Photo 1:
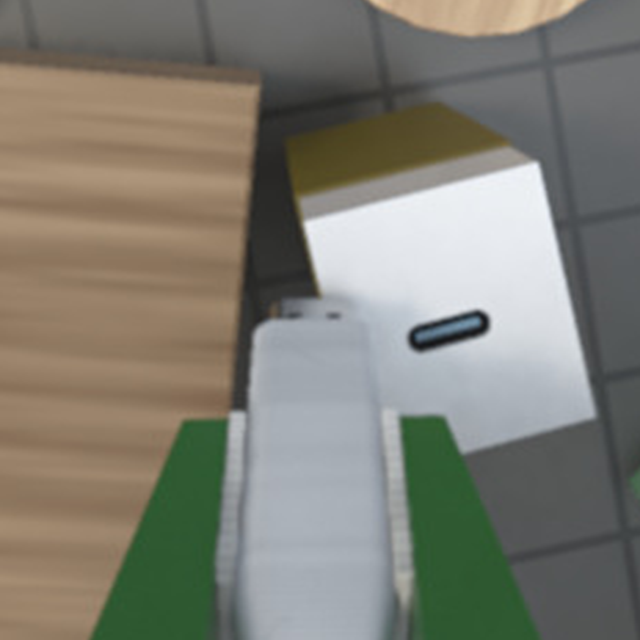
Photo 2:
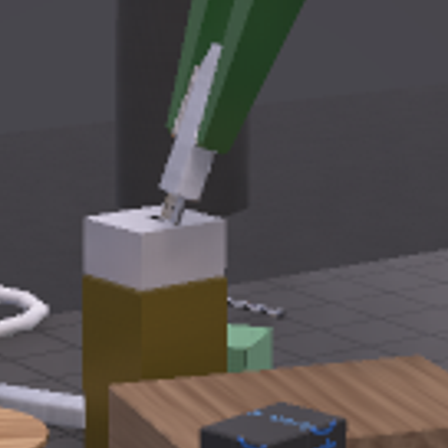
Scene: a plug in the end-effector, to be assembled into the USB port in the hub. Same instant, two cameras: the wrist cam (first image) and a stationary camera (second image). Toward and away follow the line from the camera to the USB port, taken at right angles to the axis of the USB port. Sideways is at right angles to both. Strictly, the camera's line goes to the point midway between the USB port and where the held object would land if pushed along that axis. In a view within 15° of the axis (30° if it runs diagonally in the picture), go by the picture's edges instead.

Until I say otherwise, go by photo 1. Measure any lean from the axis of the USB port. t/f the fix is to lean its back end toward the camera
true
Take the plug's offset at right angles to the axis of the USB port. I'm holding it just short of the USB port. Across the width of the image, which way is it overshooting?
To the left.
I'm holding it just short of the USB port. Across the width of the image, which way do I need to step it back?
To the right.
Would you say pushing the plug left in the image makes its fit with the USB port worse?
Yes
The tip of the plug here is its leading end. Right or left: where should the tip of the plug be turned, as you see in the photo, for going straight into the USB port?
left
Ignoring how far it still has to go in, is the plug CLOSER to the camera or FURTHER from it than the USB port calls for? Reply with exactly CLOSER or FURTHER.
CLOSER
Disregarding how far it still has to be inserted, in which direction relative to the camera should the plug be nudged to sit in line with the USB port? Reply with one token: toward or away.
away
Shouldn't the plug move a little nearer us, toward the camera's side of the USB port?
No
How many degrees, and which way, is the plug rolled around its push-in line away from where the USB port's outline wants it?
13° clockwise.
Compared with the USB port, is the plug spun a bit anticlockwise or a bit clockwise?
clockwise
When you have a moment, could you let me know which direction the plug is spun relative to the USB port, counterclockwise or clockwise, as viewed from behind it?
Clockwise
